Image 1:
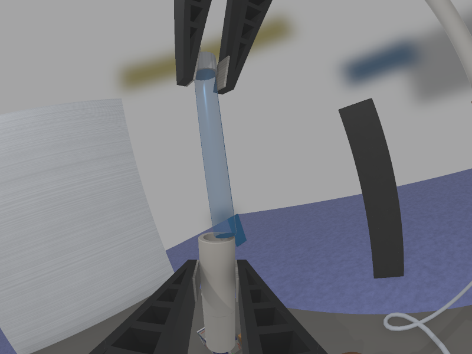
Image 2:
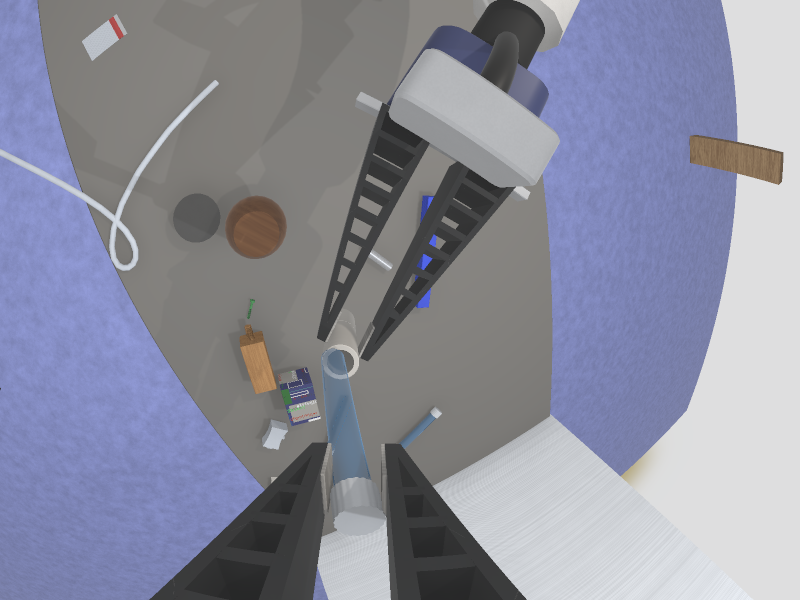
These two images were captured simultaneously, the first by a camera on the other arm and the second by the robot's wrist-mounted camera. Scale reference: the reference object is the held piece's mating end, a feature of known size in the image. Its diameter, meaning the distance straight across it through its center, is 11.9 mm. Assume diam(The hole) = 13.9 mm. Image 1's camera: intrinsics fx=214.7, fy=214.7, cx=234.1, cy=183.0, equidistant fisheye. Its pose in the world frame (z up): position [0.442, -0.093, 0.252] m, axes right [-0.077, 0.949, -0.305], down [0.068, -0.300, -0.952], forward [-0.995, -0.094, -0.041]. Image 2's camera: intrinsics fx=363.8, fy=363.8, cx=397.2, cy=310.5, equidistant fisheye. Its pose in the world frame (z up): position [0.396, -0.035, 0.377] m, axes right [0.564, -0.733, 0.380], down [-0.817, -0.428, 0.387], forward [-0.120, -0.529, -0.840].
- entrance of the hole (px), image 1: [216, 236]
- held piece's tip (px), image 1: [225, 235]
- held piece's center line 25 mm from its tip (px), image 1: [218, 187]
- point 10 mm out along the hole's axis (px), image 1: [216, 218]
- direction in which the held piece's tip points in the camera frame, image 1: [0.14, 0.99, 0.01]
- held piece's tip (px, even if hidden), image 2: [332, 358]
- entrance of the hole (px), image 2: [340, 362]
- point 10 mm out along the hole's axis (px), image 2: [340, 370]
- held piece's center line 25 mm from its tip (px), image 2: [336, 384]
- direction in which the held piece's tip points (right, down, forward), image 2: [-0.22, -0.35, 0.91]
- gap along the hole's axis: 0.9 mm
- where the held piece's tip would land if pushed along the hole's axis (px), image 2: [332, 357]
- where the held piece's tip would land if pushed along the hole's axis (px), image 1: [225, 237]
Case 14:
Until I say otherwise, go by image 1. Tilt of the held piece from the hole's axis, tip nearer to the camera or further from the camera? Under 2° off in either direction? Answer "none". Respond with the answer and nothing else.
nearer
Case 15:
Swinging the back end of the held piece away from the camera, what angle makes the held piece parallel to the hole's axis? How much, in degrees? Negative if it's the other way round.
-4
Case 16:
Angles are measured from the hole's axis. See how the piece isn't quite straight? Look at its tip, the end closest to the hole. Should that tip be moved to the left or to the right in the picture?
Left
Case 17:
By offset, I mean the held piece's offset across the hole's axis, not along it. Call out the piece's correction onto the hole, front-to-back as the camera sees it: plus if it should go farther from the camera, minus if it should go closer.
+0.8 mm
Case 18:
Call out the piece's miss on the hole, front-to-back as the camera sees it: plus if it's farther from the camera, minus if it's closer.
-0.8 mm
